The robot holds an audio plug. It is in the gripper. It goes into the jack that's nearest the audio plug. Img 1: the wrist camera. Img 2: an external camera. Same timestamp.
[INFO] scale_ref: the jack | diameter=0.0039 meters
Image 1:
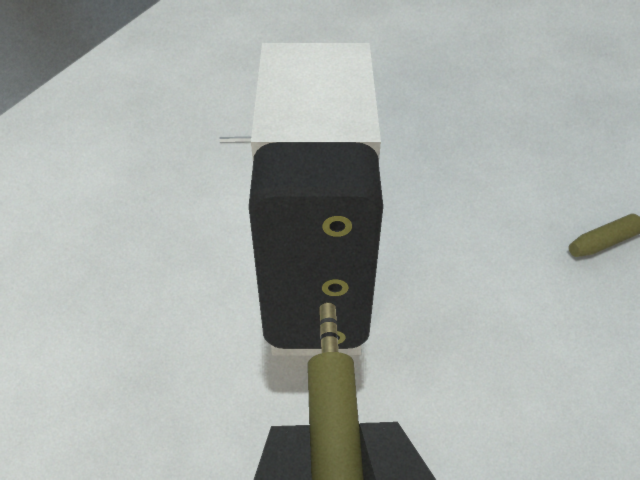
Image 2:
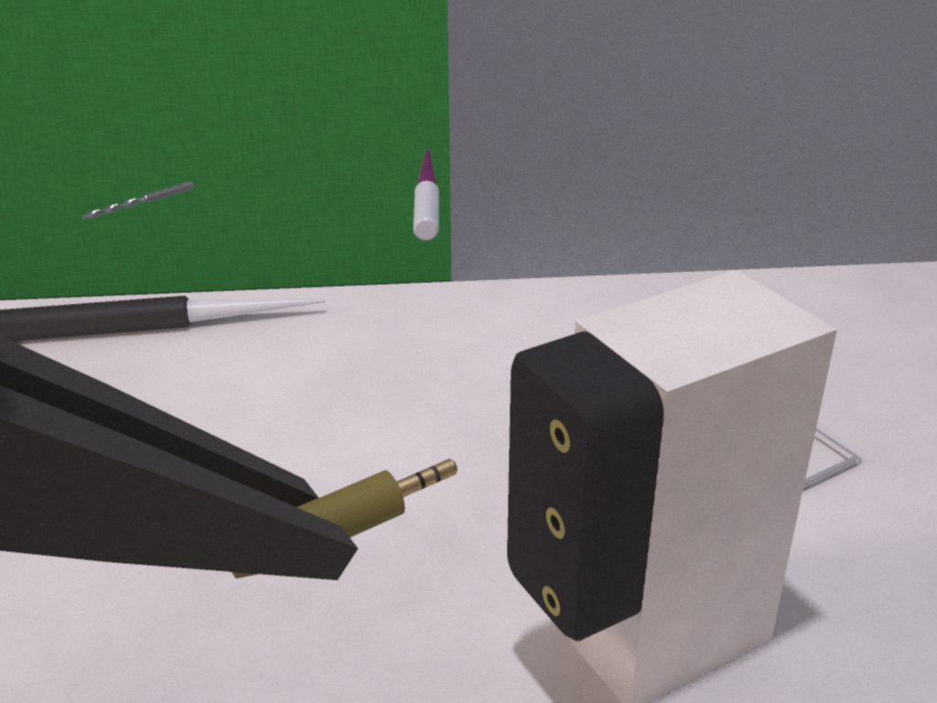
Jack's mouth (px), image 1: [337, 226]
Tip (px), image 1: [327, 305]
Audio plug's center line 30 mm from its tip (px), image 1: [335, 440]
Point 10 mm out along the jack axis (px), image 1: [338, 257]
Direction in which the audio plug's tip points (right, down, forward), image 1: [-0.04, -0.76, 0.64]
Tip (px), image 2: [454, 465]
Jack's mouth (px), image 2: [559, 436]
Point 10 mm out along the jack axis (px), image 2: [519, 451]
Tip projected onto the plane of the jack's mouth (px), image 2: [552, 430]
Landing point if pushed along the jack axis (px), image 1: [326, 226]
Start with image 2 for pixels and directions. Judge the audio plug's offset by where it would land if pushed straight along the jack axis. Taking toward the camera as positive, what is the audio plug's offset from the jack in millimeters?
-2 mm
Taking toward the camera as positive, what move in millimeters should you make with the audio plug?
2 mm
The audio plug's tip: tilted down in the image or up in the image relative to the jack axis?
Up
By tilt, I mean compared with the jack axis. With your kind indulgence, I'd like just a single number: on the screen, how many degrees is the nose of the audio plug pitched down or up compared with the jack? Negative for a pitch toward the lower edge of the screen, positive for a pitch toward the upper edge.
+3.3°
